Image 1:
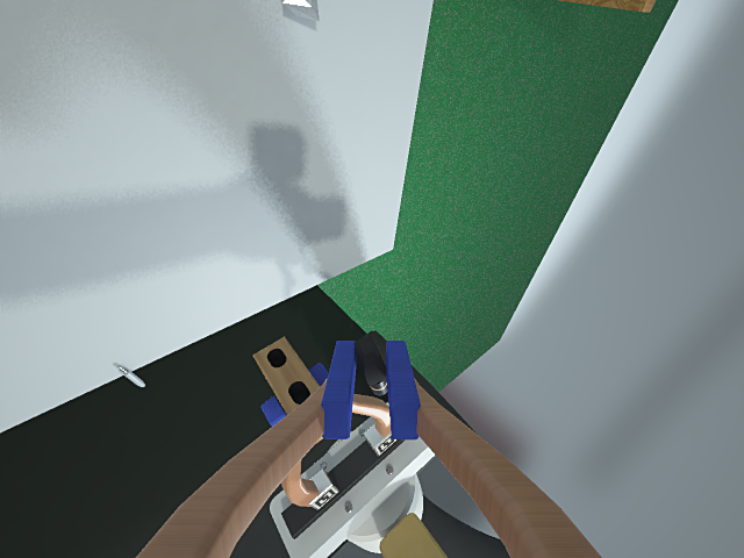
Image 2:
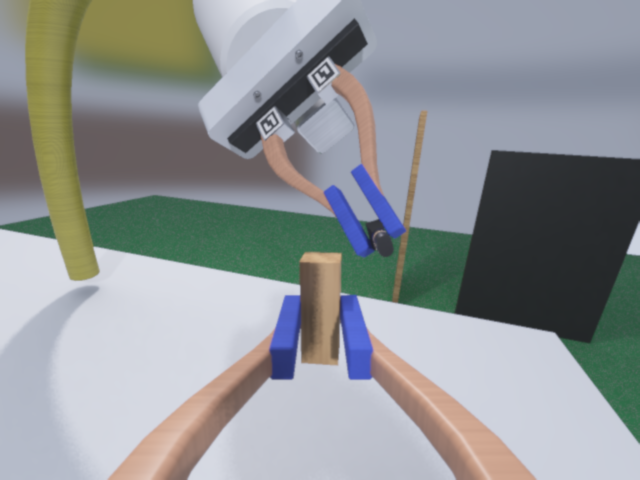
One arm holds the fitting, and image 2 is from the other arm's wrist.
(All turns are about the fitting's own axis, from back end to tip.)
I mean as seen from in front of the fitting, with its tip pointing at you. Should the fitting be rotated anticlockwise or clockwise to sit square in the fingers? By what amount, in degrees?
20° anticlockwise

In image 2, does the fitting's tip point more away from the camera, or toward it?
Toward

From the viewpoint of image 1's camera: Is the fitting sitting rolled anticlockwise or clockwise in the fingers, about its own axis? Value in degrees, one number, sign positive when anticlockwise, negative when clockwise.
20
